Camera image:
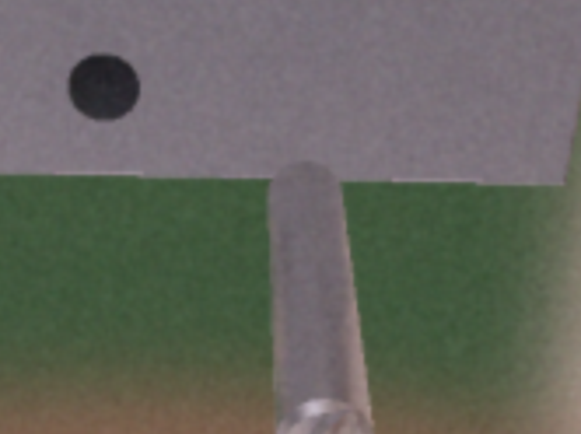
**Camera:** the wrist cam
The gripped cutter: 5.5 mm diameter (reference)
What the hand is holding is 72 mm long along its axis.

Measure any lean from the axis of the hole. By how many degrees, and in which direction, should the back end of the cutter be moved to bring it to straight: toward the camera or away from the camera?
2°, away from the camera
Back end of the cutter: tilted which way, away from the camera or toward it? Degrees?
Toward the camera, 2°
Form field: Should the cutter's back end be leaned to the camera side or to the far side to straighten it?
The back end should be leaned 2° to the far side.
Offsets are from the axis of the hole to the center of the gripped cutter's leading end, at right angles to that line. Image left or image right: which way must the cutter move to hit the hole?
Image left
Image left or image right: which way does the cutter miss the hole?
Image right
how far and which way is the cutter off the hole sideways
16 mm right
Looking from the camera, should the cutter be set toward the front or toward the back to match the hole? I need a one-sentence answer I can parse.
It should be set toward the front.
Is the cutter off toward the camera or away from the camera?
away from the camera
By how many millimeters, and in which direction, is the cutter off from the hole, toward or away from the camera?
4 mm away from the camera
